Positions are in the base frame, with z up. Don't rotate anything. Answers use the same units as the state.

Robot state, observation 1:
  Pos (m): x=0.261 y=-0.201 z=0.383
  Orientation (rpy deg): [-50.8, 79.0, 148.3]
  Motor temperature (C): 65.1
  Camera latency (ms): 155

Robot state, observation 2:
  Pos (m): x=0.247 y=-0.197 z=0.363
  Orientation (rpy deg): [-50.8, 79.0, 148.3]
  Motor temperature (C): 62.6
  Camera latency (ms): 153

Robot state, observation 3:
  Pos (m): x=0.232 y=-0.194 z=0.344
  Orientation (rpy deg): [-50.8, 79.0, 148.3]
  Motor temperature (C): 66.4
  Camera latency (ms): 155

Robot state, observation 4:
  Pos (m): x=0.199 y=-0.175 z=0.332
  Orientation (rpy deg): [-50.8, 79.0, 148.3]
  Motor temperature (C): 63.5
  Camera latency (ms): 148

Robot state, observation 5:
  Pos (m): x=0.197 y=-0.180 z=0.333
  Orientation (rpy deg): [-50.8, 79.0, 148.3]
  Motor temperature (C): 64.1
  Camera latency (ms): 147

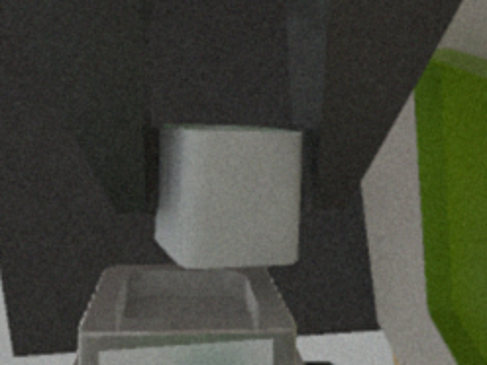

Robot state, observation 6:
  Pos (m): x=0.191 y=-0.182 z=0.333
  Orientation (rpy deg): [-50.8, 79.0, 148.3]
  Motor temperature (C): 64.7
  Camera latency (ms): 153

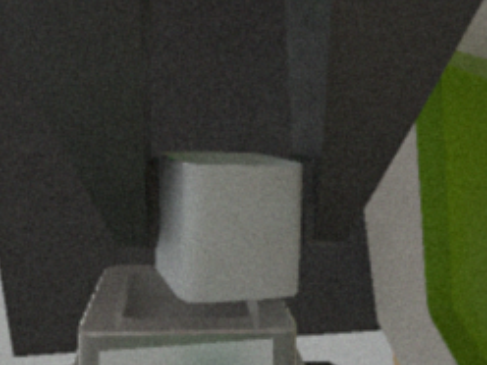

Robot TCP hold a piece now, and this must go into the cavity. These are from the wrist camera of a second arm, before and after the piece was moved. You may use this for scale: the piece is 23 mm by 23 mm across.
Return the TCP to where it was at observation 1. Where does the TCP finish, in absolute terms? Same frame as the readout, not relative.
x=0.261 y=-0.201 z=0.383
